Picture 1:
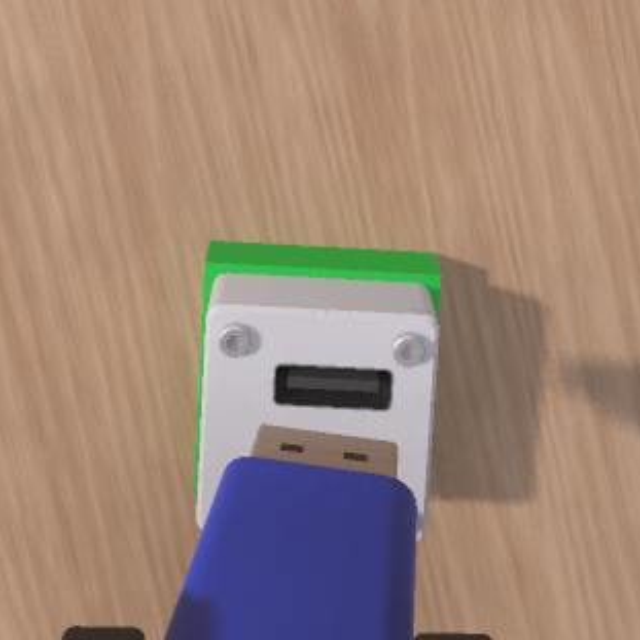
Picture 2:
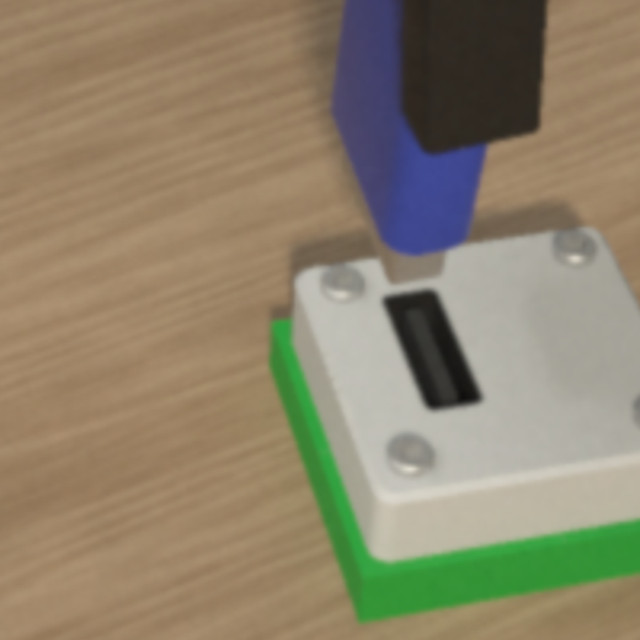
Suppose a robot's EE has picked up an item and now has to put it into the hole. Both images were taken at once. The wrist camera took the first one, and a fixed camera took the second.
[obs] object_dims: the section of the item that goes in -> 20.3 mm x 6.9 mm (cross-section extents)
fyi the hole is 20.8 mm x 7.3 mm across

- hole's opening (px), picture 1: (332, 387)
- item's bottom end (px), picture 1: (327, 454)
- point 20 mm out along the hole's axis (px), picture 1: (337, 473)
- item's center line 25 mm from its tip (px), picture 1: (297, 612)
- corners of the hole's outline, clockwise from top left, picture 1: (275, 364), (392, 370), (389, 409), (273, 403)
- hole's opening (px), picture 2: (431, 348)
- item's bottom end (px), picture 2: (390, 215)
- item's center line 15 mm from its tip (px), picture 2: (404, 134)
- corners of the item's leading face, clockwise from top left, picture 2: (338, 156), (392, 146), (444, 277), (389, 287)
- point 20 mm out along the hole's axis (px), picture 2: (443, 233)
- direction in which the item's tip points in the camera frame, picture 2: [-0.04, 0.63, 0.78]
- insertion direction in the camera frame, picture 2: [-0.01, 0.74, 0.67]
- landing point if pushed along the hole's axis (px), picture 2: (377, 369)
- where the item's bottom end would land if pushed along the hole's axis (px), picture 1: (323, 344)

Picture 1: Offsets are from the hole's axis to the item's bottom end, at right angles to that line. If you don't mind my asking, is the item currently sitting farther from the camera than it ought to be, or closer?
closer

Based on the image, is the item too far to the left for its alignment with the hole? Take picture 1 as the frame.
Yes

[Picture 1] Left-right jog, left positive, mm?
-1 mm

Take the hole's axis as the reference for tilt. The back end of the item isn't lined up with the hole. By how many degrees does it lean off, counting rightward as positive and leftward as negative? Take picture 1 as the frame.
-9°

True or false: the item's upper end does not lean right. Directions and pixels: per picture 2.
false
